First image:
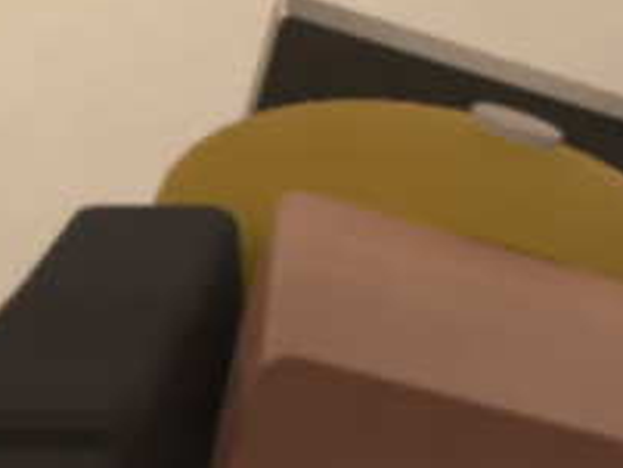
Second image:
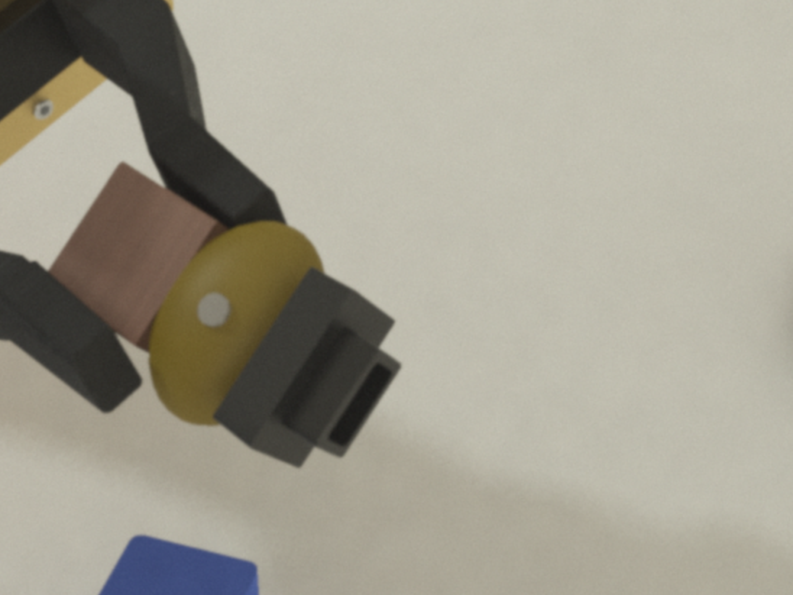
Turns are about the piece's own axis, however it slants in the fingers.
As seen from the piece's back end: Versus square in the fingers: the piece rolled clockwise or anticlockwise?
clockwise
